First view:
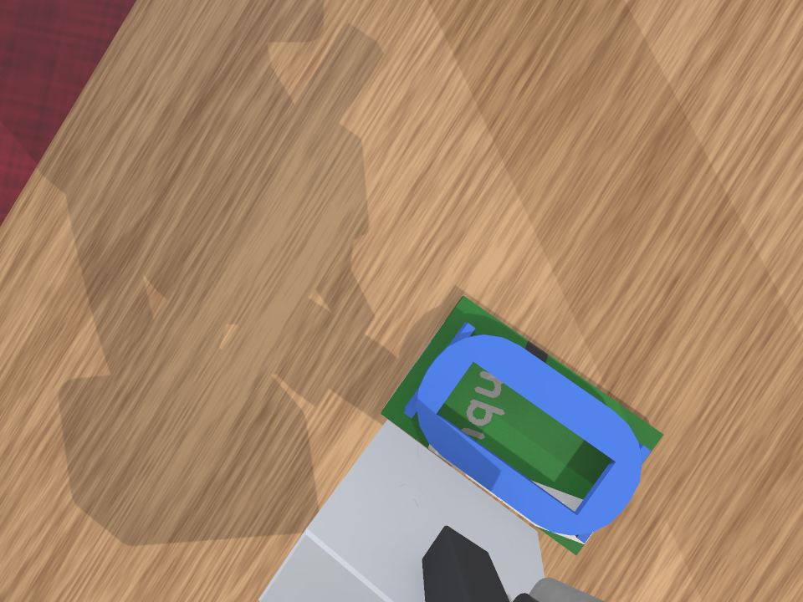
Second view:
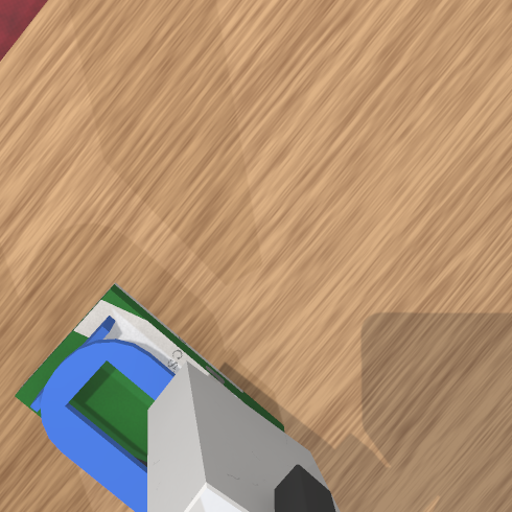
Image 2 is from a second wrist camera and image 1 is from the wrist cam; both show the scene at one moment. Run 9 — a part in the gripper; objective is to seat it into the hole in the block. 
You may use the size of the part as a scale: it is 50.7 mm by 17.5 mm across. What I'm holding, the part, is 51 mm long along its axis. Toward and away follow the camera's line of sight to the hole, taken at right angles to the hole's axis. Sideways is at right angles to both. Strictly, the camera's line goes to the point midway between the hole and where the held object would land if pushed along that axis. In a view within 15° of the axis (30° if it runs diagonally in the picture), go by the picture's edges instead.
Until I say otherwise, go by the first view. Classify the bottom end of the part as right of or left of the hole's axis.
Left

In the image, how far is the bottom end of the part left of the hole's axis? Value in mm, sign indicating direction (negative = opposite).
29.2

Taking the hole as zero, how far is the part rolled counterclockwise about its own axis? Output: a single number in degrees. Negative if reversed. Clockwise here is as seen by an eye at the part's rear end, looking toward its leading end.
1

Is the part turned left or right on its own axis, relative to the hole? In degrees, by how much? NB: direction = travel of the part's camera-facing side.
Left, 1 deg

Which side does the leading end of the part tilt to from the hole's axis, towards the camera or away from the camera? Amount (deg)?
Towards, 1 deg

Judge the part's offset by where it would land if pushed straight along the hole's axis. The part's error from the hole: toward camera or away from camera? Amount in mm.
Away from camera, 2.8 mm.

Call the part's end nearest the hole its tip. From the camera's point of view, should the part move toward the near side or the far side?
Toward the near side.
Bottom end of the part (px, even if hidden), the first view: [443, 494]
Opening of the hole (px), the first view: [524, 437]
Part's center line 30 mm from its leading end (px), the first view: [424, 572]
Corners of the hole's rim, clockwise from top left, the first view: [473, 361], [615, 462], [577, 515], [436, 414]
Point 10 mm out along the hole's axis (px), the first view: [533, 449]
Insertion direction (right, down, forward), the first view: [0.06, 0.02, 1.00]
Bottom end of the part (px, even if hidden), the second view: [231, 430]
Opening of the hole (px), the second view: [148, 434]
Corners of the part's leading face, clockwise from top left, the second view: [186, 362], [307, 451], [274, 495], [150, 408]
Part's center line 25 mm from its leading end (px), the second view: [248, 490]
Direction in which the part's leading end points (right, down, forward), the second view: [-0.21, -0.01, 0.98]
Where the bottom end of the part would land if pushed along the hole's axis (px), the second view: [232, 405]
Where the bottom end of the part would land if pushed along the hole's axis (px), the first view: [441, 476]

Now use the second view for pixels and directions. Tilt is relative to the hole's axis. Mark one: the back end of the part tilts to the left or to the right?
right

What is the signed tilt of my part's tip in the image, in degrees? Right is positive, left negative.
-10°
